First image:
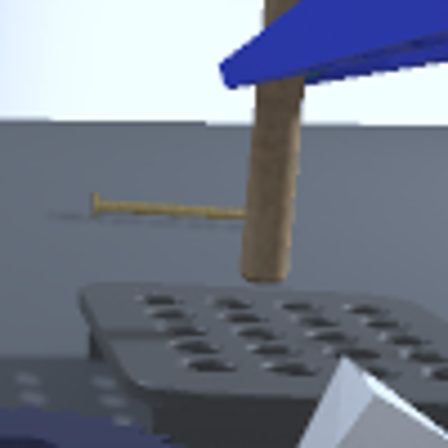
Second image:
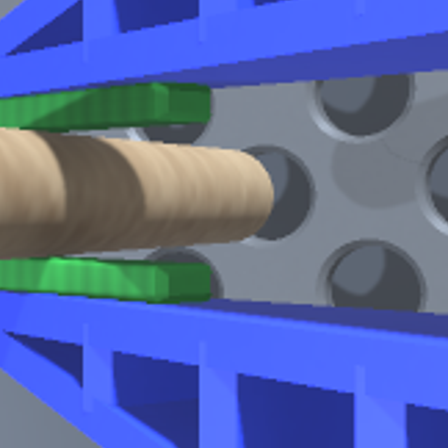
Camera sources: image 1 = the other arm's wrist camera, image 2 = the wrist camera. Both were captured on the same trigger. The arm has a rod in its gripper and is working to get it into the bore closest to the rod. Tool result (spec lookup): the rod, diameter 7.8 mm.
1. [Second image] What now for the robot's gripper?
It's lined up and straight, so slide it straight in.
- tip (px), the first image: (262, 281)
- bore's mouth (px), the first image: (257, 333)
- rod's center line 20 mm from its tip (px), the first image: (273, 158)
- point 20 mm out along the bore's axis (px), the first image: (269, 210)
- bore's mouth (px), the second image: (264, 196)
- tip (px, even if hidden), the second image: (231, 196)
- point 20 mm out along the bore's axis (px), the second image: (180, 195)
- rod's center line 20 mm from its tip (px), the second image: (136, 195)
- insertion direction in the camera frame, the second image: [0.56, 0.00, 0.83]
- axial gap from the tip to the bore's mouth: 8.4 mm
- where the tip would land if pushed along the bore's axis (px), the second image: (263, 196)
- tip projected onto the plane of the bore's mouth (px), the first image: (257, 333)
